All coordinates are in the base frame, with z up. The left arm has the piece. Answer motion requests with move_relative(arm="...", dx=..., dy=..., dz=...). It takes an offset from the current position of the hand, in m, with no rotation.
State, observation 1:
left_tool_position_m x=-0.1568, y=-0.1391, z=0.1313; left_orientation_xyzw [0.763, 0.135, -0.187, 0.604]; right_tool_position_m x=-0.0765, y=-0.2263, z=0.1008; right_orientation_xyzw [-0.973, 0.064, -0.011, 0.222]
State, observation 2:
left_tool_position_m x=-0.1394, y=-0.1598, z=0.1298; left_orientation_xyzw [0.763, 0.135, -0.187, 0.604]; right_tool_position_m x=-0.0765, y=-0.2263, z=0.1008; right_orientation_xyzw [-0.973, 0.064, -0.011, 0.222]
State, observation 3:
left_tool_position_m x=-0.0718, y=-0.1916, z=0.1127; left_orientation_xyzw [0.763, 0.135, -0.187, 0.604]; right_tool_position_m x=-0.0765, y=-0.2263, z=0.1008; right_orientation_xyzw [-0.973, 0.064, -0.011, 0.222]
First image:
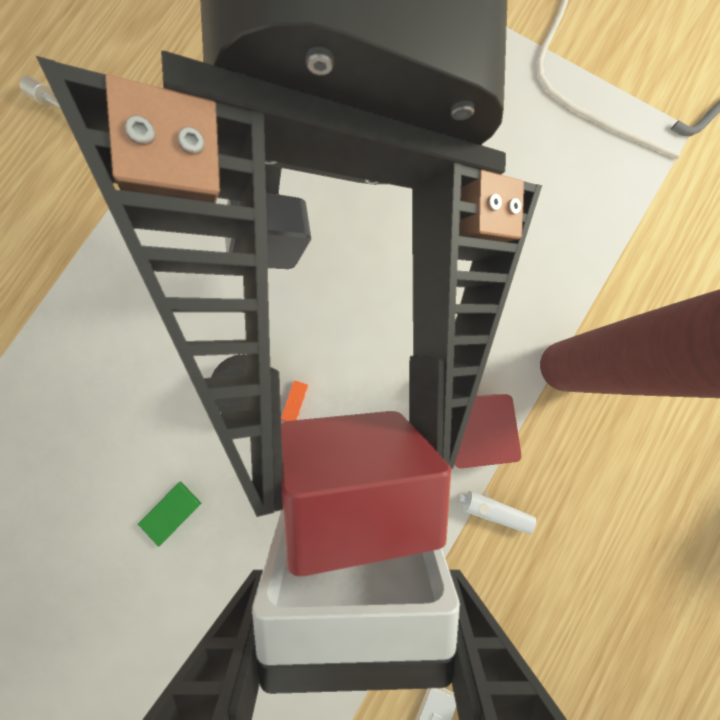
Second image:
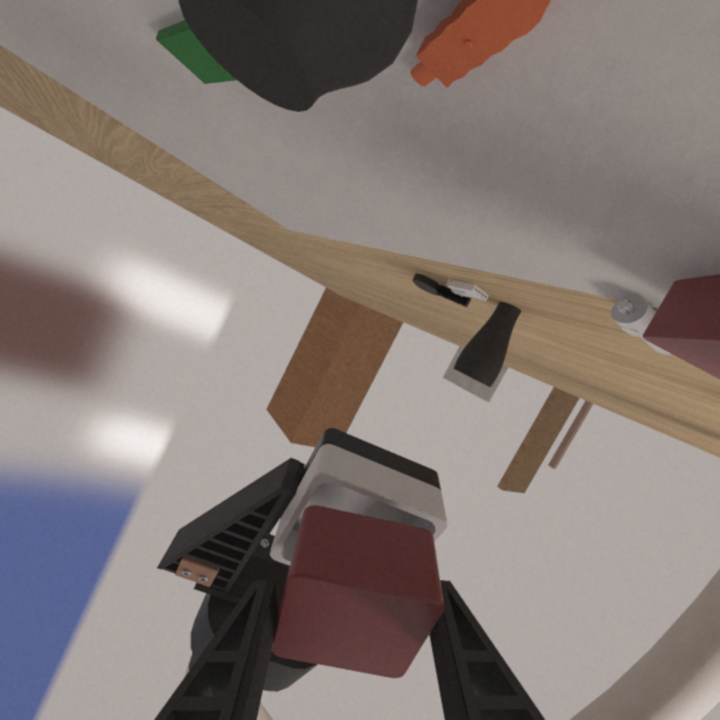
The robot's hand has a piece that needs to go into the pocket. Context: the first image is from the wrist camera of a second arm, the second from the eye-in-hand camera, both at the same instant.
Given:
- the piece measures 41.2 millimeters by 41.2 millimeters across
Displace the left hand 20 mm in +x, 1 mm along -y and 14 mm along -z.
move_relative(arm="left", dx=0.0200, dy=-0.0010, dz=-0.0140)
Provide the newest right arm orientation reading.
[-0.973, 0.064, -0.011, 0.222]
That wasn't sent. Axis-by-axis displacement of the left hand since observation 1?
x=0.0850, y=-0.0525, z=-0.0186
